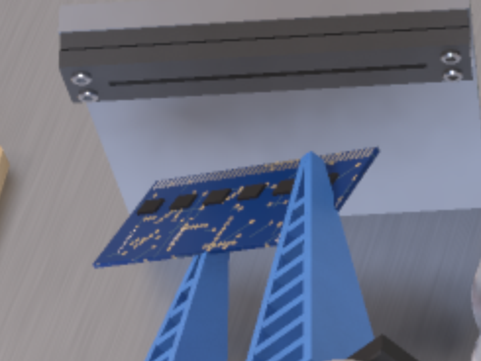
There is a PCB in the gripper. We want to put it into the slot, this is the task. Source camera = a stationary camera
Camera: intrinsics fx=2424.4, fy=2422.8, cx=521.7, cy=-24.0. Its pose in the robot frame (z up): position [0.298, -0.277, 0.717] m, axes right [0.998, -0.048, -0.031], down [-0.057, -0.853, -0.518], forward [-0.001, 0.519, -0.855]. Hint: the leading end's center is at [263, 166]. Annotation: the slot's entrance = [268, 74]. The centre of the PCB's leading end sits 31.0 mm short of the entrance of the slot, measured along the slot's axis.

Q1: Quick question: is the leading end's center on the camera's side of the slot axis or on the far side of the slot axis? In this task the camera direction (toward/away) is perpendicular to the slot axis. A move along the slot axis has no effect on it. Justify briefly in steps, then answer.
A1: Leading end at [263, 166], slot at [268, 74]
Gap along the axis ≈ 31.0 mm
Pushed straight in, it lands at [264, 67]
Its miss has a component of 7.0 px towards the camera
Scale that way ≈ 1.72 px/mm
Offset = 7.0 / 1.72 = 4.1 mm
Answer: camera's side
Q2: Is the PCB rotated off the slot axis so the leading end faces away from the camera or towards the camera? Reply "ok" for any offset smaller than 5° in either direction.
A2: away
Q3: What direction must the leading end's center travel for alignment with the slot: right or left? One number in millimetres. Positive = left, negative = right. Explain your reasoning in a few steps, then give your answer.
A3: Leading end at [263, 166], slot at [268, 74]
Gap along the axis ≈ 31.0 mm
Pushed straight in, it lands at [264, 67]
Its miss has a component of 3.3 px left
Scale that way ≈ 3.55 px/mm
Offset = 3.3 / 3.55 = 0.9 mm
Answer: -0.9
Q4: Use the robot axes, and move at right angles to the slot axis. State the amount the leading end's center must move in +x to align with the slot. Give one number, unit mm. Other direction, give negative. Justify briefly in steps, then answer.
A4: Move right ≈ 0.9 mm, along [0.99, 0.00, -0.12]
Move away from the camera ≈ 4.0 mm, along [-0.12, 0.00, -0.99]
x: 0.9 × 0.99 + 4.0 × -0.12 = 0.4 mm
Answer: 0.4
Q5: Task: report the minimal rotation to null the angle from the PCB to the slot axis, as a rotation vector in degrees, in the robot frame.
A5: [14, 0, 28]
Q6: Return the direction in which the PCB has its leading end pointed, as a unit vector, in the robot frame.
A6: [0.46, 0.85, -0.24]
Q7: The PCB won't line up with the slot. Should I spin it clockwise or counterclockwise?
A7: Spin it 35° clockwise.
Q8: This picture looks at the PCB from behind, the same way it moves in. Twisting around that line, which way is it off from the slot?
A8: Counterclockwise.
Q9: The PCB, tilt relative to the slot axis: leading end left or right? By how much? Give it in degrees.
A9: right, 29°
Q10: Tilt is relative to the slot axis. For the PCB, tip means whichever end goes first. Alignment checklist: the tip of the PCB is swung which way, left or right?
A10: right
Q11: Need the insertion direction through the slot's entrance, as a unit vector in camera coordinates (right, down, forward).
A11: [-0.05, -0.85, 0.52]
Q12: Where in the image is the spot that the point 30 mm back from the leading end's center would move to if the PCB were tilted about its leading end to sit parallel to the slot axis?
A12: [263, 265]
